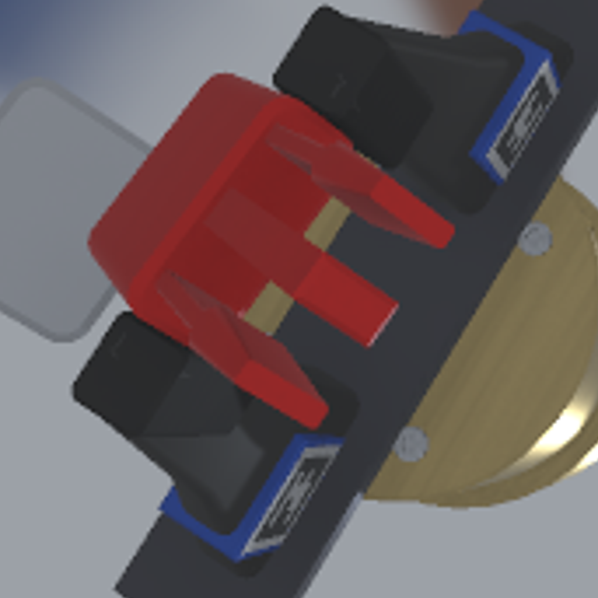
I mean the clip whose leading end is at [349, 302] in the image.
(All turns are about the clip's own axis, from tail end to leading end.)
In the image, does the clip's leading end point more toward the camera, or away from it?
toward

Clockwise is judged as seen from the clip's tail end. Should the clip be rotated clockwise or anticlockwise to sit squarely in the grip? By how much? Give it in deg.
4.3 deg clockwise

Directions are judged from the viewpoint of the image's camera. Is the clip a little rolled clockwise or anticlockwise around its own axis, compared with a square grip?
clockwise

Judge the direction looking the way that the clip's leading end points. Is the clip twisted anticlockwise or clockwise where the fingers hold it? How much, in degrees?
4.3 deg anticlockwise
